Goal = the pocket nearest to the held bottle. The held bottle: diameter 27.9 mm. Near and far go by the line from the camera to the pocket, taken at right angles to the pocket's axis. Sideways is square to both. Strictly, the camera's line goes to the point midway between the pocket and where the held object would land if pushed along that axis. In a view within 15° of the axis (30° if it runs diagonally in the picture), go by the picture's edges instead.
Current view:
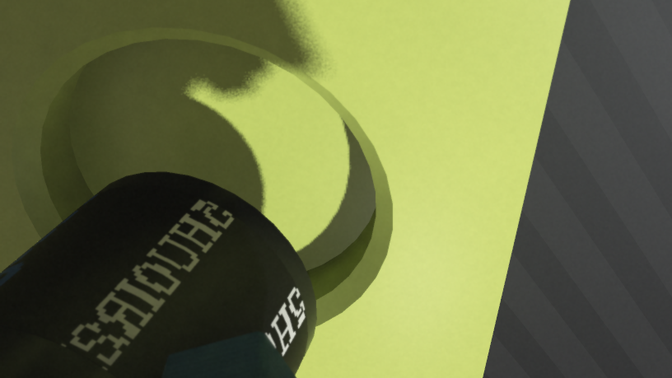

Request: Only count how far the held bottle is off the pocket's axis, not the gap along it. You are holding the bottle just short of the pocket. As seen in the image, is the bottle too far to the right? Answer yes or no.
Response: Yes
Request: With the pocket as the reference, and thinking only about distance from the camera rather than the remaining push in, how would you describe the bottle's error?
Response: Further from the camera than the target
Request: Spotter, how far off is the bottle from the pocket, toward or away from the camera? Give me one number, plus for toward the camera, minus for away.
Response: -6.9 mm
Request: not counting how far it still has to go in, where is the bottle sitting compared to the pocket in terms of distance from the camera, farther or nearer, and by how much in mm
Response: farther, 6.9 mm
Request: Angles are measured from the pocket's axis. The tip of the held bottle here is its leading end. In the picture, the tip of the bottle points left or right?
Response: right
